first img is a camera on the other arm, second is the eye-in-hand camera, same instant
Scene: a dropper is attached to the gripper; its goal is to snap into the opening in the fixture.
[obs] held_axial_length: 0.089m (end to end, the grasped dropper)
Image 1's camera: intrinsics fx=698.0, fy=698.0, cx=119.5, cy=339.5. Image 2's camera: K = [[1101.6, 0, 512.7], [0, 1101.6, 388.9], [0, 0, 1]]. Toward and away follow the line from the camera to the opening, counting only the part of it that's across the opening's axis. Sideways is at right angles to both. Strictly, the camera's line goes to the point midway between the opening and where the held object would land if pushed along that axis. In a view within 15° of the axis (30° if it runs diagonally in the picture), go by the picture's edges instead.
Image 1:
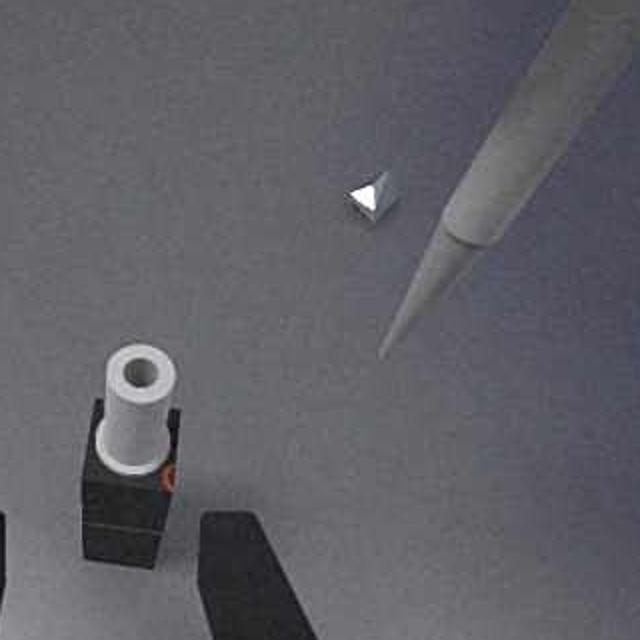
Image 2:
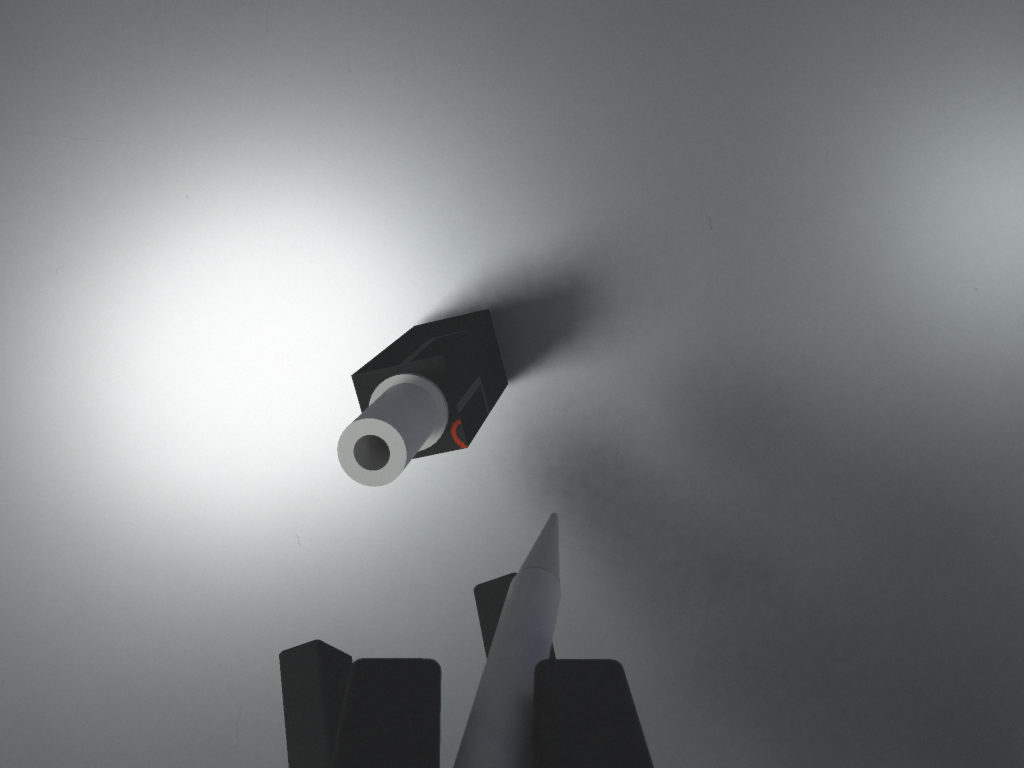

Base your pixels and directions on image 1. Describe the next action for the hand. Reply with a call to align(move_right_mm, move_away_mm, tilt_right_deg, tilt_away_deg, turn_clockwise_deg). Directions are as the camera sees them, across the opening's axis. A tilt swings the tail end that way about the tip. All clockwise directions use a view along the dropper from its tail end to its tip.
align(-40.2, 0.3, -1, 0, 0)
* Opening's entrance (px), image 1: (140, 372)
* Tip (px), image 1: (383, 355)
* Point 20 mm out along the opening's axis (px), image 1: (147, 315)
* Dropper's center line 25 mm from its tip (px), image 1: (452, 252)
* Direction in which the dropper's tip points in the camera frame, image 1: [-0.05, 0.56, 0.83]
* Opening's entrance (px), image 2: (371, 452)
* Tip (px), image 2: (554, 516)
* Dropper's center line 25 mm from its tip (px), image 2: (539, 576)
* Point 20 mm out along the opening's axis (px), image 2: (342, 484)
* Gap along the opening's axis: 31 mm
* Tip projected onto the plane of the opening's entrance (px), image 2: (571, 462)
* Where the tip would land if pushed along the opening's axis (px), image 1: (329, 440)
